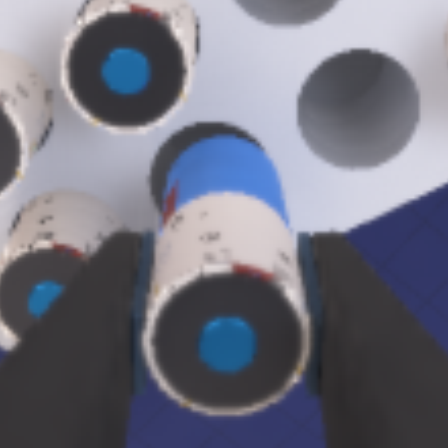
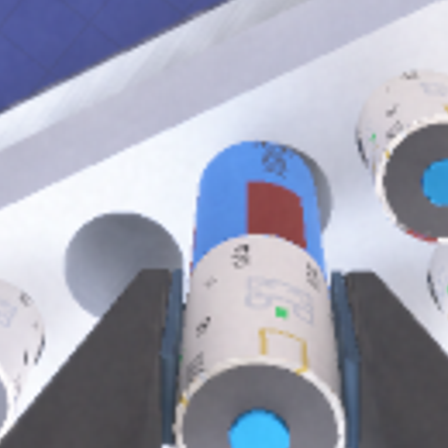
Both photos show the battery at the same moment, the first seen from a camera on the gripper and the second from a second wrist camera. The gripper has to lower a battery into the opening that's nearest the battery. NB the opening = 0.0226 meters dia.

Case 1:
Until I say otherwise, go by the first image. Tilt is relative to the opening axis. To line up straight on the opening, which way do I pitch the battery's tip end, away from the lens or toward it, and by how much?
Toward the lens, 3.7°

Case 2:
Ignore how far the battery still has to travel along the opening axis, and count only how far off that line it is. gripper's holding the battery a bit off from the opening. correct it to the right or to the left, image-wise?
to the left

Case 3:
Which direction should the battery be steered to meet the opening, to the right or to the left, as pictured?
It should be steered to the left.

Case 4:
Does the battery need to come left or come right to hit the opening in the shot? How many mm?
Left, 2.3 mm

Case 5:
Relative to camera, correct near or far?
Near

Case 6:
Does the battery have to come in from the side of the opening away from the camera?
Yes
